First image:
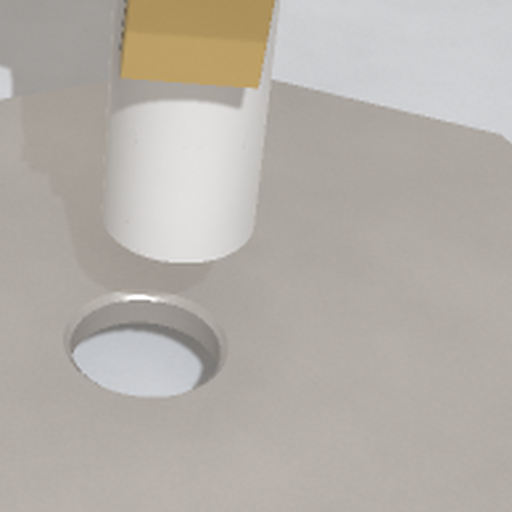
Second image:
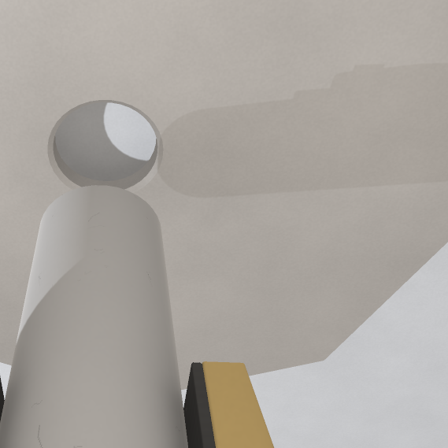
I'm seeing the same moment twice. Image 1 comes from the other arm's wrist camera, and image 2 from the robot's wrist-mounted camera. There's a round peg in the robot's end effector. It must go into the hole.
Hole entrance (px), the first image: (145,341)
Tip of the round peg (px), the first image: (177,216)
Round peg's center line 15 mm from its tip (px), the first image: (183,148)
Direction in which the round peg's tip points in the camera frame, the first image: [-0.04, 0.83, 0.55]
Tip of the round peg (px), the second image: (100,235)
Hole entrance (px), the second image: (105,152)
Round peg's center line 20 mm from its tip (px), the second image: (97,303)
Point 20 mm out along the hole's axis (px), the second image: (103,195)
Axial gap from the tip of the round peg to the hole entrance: 30.0 mm
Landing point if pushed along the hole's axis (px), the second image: (102,164)
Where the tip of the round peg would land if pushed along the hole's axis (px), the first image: (167,343)

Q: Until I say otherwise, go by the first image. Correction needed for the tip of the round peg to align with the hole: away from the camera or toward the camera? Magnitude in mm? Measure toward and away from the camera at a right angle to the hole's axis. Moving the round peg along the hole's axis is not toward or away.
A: 0.2 mm away
